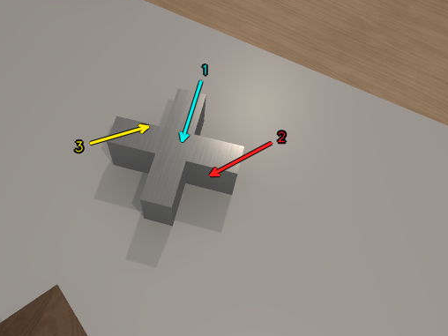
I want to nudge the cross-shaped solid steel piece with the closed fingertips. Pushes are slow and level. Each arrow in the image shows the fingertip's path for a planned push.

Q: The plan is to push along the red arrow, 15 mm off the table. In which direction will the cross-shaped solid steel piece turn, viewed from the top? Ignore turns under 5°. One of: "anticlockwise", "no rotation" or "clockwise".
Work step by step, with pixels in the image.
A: The push goes from [270, 143] to [210, 175].
In the image, it goes mostly left.
The center of mass is at [175, 156].
The push's line passes below the center of mass.
Pushing left, below the center of mass, turns it clockwise.
Answer: clockwise
